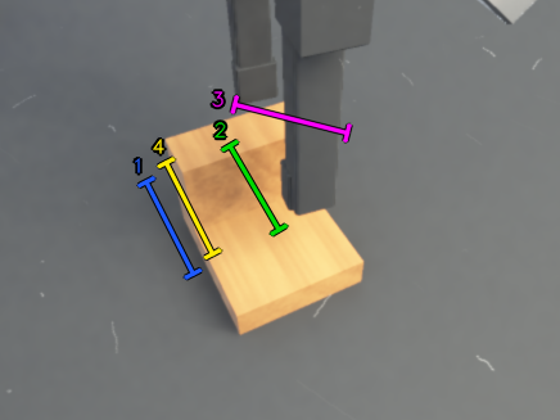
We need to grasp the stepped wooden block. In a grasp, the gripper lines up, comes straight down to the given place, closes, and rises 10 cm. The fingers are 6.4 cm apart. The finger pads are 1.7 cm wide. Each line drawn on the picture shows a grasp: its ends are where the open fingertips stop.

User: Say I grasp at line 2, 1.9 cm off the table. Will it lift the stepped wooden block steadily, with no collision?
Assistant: Yes
